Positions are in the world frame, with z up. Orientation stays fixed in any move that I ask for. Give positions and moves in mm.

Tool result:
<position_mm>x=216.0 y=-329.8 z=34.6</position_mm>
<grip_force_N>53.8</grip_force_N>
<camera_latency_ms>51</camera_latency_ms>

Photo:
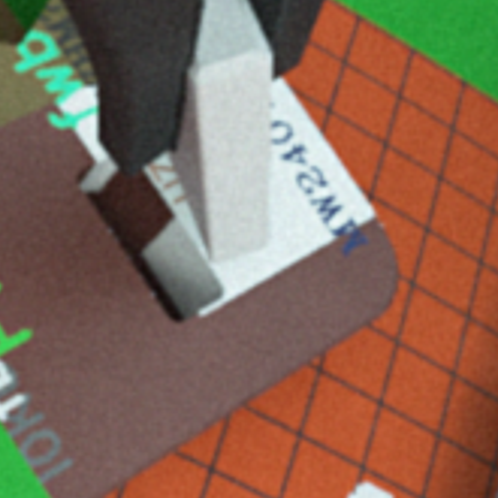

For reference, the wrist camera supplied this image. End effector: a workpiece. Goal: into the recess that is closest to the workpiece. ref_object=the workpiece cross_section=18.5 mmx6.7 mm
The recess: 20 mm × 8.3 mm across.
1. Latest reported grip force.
53.8 N
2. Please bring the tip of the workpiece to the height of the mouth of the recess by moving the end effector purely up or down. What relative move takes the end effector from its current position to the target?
x=0.0 y=0.0 z=-4.0
